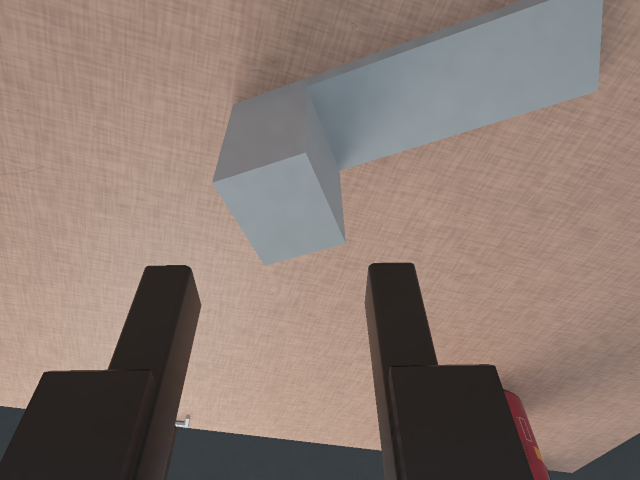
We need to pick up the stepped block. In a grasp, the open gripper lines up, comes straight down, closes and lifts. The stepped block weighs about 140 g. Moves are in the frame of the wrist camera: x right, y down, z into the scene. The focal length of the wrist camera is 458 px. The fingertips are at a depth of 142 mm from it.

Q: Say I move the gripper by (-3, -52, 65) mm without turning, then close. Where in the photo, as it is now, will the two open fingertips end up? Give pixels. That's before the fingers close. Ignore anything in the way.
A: (230, 156) and (345, 155)

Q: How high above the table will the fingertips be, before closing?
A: 20 mm

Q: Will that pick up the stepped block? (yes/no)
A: yes
